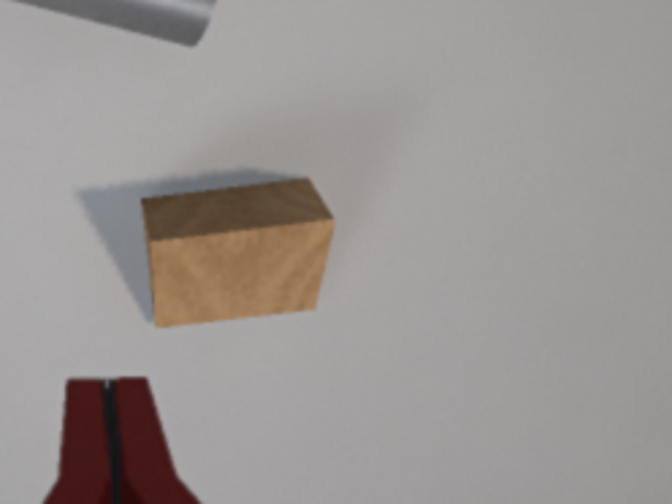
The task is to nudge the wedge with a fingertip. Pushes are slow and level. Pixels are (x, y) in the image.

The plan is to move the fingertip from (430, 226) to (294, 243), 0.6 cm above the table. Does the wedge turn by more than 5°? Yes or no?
No
